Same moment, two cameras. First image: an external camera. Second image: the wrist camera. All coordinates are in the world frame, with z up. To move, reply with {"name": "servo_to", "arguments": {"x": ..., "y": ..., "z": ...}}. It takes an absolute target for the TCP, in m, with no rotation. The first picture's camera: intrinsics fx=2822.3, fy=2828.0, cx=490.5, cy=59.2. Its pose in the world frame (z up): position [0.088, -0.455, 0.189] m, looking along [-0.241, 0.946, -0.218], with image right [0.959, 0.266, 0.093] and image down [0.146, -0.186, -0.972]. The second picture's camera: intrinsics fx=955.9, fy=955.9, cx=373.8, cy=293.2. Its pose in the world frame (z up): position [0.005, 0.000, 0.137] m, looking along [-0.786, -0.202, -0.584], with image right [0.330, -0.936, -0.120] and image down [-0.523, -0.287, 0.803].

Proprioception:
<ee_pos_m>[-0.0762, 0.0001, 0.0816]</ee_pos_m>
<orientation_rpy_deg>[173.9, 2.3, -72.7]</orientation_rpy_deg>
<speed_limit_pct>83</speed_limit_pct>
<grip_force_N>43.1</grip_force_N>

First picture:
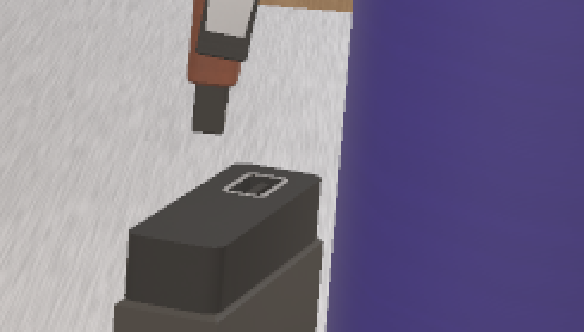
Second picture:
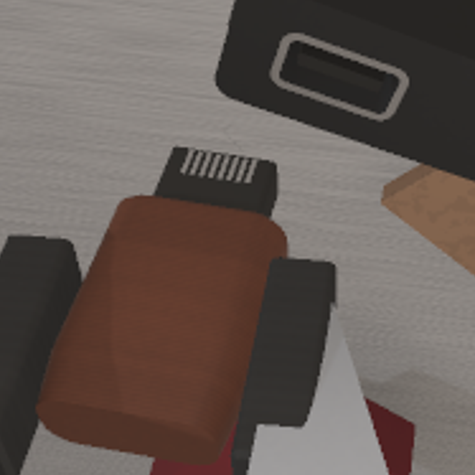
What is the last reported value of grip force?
43.1 N
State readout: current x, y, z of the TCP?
[-0.0762, 0.0001, 0.0816]
